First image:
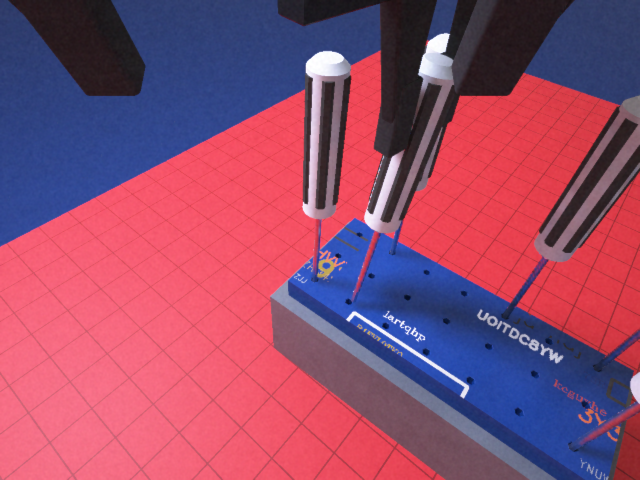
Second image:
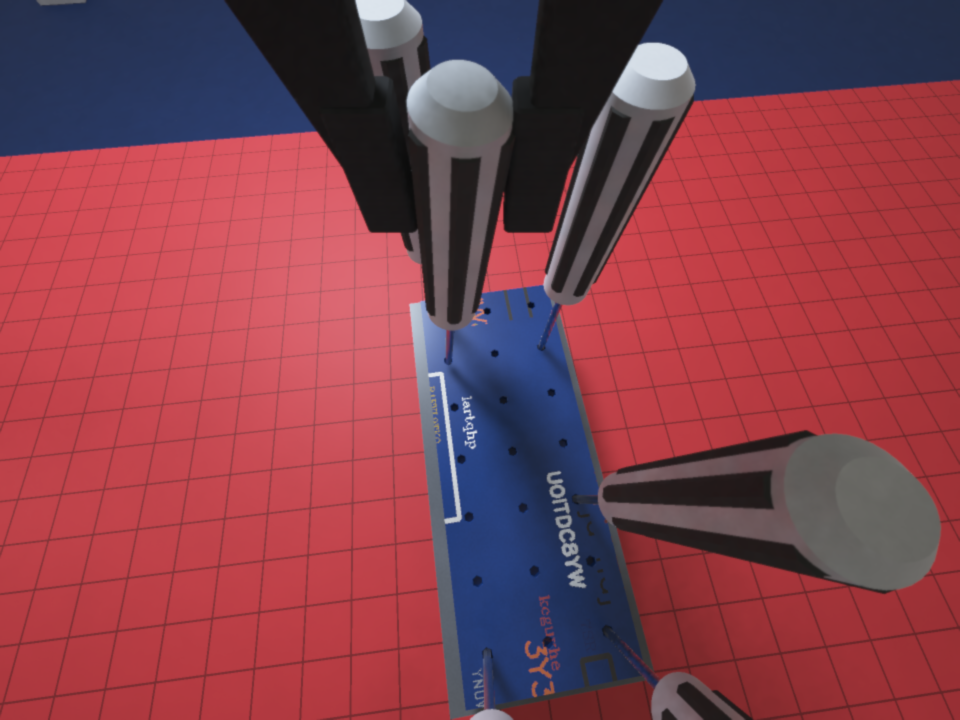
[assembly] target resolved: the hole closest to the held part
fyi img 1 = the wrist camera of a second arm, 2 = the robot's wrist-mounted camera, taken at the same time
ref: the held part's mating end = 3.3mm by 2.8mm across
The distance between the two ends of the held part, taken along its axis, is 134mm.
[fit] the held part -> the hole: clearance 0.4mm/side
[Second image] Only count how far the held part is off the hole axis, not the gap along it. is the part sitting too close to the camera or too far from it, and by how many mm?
too close to the camera, 2.5 mm
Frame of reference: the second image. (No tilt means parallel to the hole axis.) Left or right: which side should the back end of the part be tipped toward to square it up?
Left
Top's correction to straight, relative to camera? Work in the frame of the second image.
4° away from the camera.
